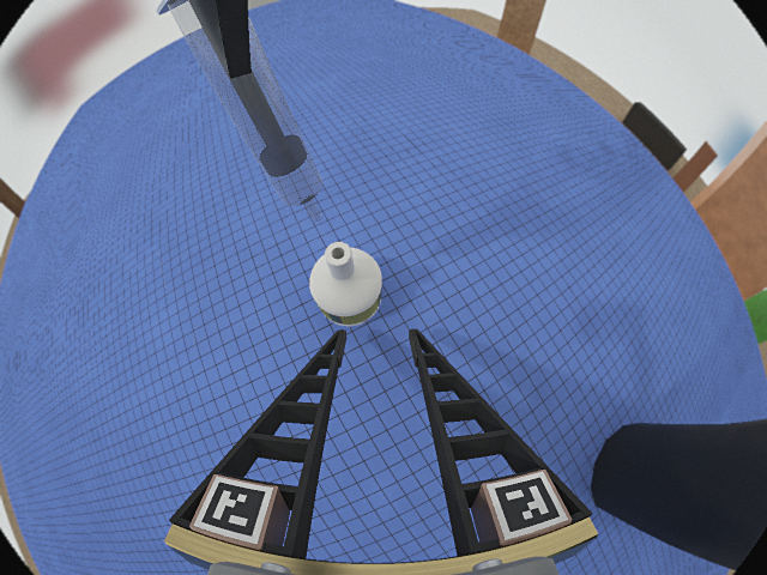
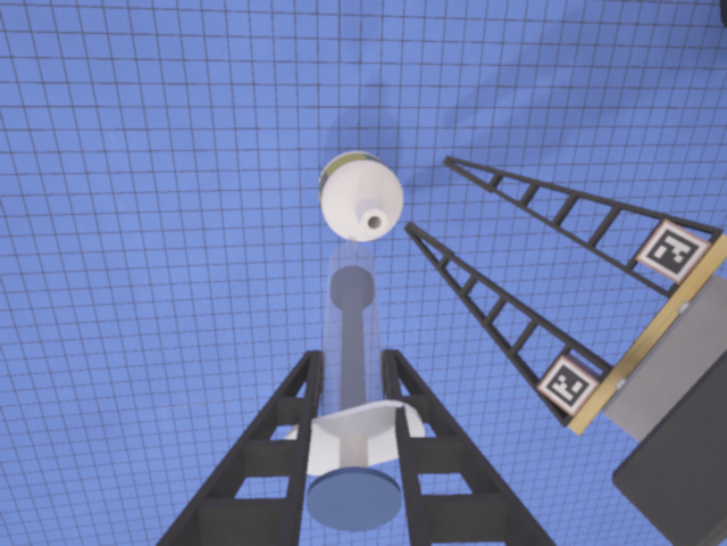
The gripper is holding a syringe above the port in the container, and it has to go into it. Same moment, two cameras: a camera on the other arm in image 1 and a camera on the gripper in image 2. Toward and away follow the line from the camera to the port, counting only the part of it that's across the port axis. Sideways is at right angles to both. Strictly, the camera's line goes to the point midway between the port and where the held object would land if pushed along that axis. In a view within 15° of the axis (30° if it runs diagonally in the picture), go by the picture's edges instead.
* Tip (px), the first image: (317, 218)
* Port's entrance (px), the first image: (338, 253)
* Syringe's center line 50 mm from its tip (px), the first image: (261, 114)
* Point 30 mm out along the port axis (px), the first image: (326, 209)
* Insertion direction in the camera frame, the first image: [-0.01, 0.38, 0.92]
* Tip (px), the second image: (351, 240)
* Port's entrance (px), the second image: (374, 222)
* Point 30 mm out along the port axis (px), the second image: (390, 250)
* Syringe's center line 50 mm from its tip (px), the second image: (352, 320)
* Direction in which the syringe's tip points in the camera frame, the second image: [-0.02, -0.53, 0.85]
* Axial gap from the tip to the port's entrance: 1.31 cm
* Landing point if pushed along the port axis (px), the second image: (346, 228)
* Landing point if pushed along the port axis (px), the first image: (323, 235)
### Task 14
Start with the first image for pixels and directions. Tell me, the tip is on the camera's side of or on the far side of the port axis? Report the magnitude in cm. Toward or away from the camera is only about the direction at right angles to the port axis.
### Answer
Far side, 1.09 cm
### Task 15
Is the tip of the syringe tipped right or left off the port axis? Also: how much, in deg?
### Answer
Right, 9°
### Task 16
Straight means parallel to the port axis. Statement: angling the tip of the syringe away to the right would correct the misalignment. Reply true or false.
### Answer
false
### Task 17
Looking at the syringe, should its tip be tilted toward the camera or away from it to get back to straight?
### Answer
away
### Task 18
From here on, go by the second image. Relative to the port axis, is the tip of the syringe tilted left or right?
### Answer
Right
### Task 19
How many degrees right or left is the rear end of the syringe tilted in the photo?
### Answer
11° left.
